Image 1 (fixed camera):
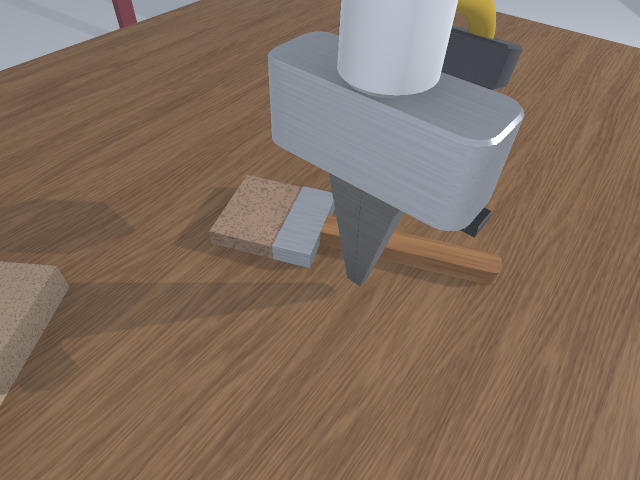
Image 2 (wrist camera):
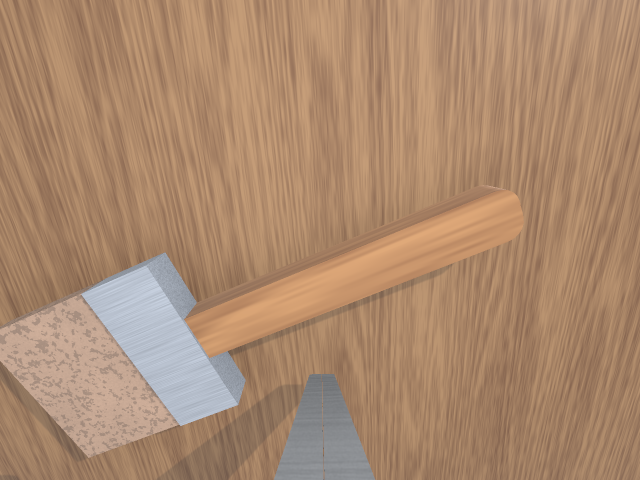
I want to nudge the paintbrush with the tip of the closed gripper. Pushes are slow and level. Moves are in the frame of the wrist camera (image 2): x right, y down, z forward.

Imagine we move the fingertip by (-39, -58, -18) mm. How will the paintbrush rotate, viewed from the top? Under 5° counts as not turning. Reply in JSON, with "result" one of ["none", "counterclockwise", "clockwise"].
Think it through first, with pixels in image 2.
The push goes from (321, 380) to (207, 233).
In image 2, it goes mostly up.
The center of mass is at (198, 331). Projected to the push's height, it's at (196, 335).
The push's line passes right of the center of mass.
Pushing up, right of the center of mass, turns it counterclockwise.
Answer: {"result": "counterclockwise"}

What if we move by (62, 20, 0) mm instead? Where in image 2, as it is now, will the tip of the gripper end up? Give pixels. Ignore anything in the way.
(476, 429)

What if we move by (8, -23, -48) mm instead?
(355, 378)

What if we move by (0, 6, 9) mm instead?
(321, 385)
